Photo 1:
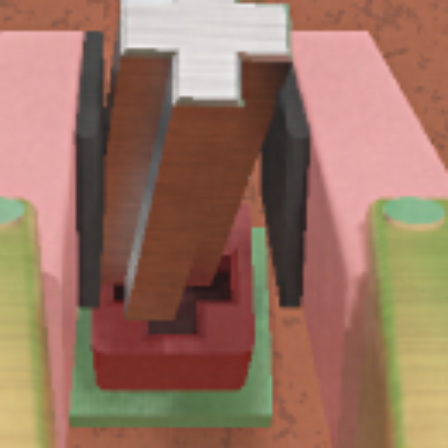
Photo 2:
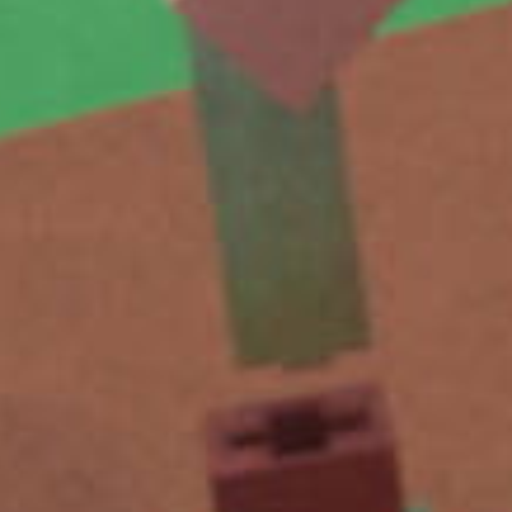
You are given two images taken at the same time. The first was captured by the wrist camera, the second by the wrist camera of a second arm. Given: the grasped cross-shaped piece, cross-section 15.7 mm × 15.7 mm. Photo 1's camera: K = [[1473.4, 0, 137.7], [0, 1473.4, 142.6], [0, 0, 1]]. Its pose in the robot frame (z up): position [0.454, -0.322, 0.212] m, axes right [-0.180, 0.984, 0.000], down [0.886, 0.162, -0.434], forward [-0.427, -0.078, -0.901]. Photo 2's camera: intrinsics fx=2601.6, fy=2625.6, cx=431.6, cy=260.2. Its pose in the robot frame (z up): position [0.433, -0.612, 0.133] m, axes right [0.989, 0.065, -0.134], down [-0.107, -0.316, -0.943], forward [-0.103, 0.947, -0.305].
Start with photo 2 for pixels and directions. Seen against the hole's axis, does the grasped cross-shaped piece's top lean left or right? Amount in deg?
1 degree right
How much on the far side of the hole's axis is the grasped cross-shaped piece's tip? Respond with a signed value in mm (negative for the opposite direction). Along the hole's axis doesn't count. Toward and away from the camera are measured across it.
-3.3
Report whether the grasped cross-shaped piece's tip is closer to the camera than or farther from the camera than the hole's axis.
closer
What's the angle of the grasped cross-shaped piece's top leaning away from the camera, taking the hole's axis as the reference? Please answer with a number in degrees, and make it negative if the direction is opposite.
5
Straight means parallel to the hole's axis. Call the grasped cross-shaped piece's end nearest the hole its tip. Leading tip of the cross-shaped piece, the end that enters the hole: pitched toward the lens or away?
Toward the lens
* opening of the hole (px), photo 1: [172, 275]
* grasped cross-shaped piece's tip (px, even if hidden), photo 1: [148, 263]
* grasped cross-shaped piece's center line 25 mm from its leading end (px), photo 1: [167, 186]
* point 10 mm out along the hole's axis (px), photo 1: [174, 248]
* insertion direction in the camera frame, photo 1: [0.00, 0.43, 0.90]
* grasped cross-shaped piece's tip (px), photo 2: [303, 352]
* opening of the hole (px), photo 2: [296, 427]
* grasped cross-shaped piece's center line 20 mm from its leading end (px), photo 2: [278, 182]
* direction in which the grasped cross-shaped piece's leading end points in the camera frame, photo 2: [0.13, 0.96, 0.23]
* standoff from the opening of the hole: 10.1 mm
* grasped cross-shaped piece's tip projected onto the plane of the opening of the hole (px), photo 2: [316, 434]
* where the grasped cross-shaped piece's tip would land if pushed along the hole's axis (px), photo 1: [148, 290]
